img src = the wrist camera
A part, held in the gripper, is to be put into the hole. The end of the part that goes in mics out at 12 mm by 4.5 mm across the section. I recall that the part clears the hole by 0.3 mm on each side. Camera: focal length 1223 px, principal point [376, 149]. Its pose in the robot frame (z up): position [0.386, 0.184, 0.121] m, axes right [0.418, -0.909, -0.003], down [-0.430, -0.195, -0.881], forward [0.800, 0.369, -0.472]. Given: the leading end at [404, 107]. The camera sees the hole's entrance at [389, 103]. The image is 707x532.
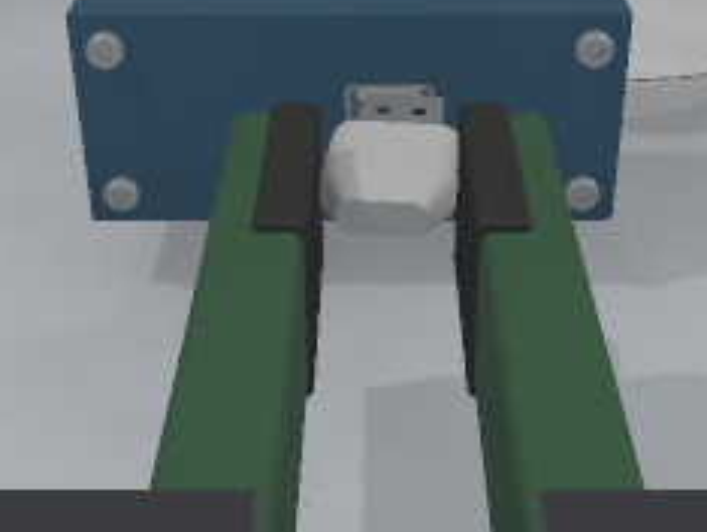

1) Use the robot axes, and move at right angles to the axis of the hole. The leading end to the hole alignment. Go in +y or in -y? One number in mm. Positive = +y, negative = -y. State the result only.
2.0

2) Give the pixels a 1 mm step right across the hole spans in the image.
6.4

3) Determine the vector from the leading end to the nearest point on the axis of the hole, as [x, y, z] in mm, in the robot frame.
[-0.9, 2.0, -3.0]

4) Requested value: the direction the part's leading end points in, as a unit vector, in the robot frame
[0.95, 0.32, 0.00]

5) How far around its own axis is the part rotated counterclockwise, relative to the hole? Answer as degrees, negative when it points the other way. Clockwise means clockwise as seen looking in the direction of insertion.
0

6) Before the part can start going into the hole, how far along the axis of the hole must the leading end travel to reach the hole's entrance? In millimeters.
7.6 mm

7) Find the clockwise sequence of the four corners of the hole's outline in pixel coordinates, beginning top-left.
[348, 88], [429, 88], [429, 118], [349, 118]

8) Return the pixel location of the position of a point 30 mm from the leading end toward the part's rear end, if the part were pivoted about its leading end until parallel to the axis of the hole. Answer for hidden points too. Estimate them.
[409, 210]

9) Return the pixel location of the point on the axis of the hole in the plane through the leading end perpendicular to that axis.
[389, 125]

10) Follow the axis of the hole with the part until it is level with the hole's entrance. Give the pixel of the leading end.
[403, 86]

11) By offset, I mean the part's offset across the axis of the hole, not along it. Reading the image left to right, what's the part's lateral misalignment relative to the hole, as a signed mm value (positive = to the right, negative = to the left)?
+2.3 mm

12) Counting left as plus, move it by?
2.3 mm

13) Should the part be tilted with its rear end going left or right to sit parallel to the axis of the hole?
Right

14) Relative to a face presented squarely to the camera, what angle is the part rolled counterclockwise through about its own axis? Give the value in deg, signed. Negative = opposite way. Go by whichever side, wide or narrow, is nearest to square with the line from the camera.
10

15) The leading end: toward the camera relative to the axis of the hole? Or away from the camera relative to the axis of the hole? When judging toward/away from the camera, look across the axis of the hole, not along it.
Toward

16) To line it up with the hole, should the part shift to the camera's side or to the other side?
the other side

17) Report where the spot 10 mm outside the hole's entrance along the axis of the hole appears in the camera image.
[389, 132]

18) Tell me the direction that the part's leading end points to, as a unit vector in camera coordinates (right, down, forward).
[0.11, -0.47, 0.88]

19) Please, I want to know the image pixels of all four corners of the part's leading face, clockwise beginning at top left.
[364, 92], [444, 95], [443, 122], [364, 118]

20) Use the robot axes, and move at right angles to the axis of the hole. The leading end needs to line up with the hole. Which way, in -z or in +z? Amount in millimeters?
-z, 3.0 mm

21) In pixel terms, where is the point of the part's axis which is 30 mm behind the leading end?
[383, 210]

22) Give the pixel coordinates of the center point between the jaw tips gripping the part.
[388, 184]
